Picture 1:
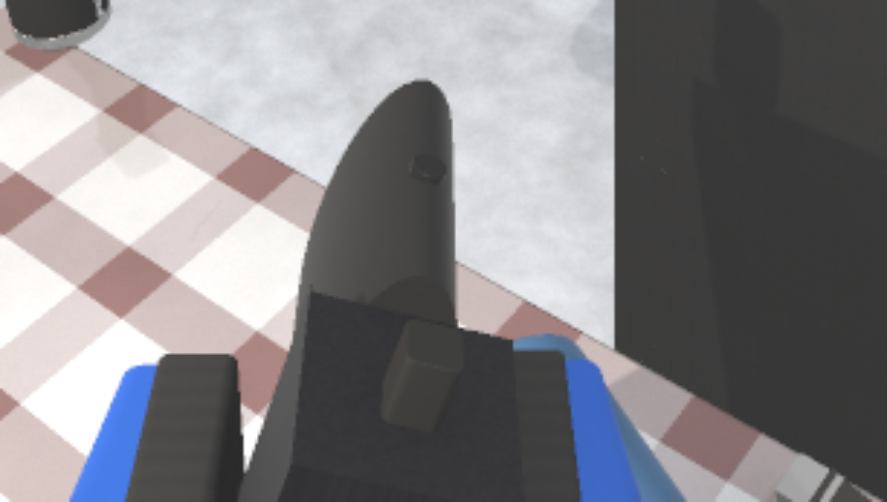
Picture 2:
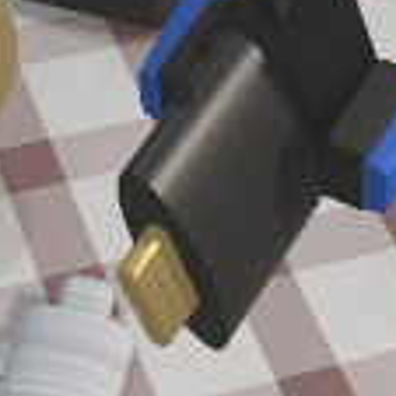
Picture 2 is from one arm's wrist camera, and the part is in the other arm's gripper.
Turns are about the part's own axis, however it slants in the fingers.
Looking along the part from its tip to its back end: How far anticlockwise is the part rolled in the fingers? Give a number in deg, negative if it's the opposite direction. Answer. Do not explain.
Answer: 18

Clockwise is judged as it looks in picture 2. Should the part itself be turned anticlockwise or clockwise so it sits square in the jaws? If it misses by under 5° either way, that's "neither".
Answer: clockwise

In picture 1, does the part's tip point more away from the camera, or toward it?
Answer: away
